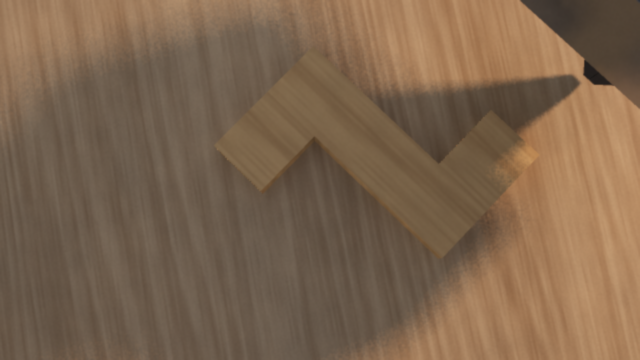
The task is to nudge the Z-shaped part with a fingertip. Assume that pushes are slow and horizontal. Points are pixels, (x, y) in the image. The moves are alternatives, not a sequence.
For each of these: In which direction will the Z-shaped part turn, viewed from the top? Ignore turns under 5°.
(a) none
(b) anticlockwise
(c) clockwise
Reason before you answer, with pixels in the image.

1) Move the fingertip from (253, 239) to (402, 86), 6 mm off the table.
Center of mass: (375, 152)
Looking along the push, its line passes 12 mm left of the center of mass.
Pushing on the left turns it clockwise.
Answer: c

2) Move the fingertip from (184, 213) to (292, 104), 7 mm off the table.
Center of mass: (375, 152)
Looking along the push, its line passes 40 mm left of the center of mass.
Pushing on the left turns it clockwise.
Answer: c

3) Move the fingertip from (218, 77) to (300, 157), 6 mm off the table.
Center of mass: (375, 152)
Looking along the push, its line passes 24 mm right of the center of mass.
Pushing on the right turns it counterclockwise.
Answer: b
